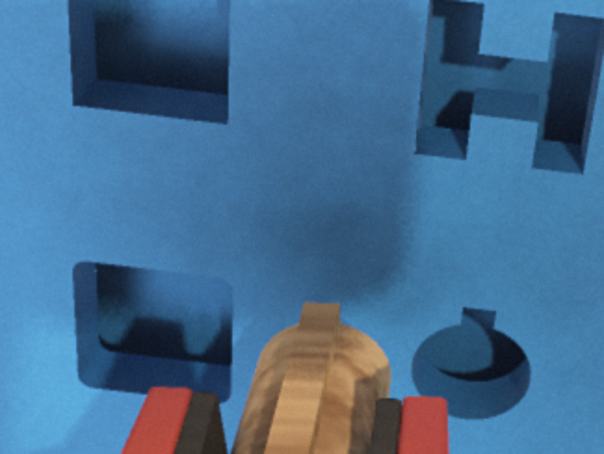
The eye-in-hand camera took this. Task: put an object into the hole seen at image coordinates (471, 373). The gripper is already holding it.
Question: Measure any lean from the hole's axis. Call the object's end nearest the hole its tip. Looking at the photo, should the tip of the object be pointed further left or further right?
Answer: It should be pointed further right.
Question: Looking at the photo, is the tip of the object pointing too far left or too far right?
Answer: It's pointing too far left.
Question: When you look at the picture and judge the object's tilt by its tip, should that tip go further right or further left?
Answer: The tip should go further right.
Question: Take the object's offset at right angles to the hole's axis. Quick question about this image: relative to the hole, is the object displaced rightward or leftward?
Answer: It's displaced leftward.
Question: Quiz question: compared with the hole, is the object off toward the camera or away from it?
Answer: Toward it
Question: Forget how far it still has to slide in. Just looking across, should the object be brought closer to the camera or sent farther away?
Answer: farther away
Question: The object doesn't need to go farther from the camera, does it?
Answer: Yes, it does.
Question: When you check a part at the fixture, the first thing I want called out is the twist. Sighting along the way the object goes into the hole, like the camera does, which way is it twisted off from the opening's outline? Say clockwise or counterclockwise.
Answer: counterclockwise
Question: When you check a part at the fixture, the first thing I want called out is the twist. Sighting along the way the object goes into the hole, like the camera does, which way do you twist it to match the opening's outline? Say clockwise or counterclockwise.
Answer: clockwise
